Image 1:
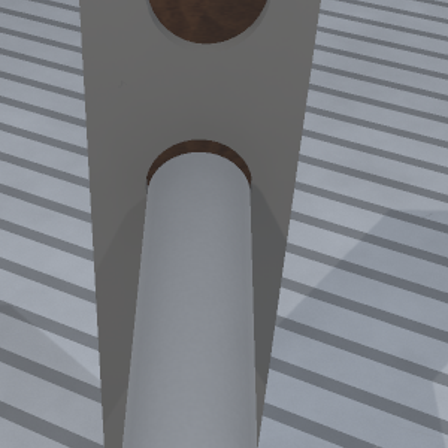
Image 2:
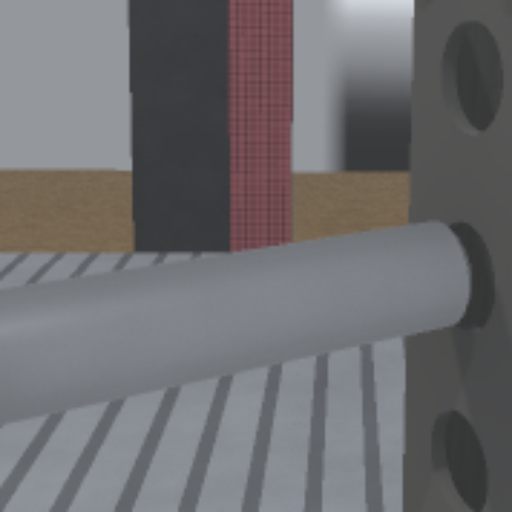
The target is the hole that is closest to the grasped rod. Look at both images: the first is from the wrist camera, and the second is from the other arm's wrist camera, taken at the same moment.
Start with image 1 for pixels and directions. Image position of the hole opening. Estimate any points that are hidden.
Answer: (198,187)
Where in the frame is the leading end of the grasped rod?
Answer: (198,190)
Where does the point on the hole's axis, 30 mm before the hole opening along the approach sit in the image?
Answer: (196,278)
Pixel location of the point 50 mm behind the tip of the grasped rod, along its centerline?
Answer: (192,370)
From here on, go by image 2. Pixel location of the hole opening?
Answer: (464,276)
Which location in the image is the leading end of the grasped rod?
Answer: (449,271)
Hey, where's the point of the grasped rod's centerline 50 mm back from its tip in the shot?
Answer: (202,318)
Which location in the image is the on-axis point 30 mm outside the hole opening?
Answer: (327,297)
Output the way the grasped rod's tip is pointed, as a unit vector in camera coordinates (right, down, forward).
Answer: [0.84, -0.10, 0.53]
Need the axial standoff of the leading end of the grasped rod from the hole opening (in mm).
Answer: 3.6 mm
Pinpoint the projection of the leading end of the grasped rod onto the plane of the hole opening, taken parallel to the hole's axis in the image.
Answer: (464,269)
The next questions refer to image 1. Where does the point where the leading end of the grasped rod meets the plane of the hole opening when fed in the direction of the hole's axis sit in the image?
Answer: (199,180)
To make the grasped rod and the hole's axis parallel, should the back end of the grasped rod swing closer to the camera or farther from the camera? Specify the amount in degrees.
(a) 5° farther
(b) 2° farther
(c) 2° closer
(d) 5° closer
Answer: c
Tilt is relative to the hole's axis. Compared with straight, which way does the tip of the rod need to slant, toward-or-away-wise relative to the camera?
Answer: Away from the camera
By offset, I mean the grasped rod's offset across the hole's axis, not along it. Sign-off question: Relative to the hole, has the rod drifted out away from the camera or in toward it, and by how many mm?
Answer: In toward the camera, 1.5 mm
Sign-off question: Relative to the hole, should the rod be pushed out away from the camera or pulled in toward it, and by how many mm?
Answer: Out away from the camera, 1.5 mm
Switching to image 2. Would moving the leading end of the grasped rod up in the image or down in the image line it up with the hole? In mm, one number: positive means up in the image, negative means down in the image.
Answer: -1.4
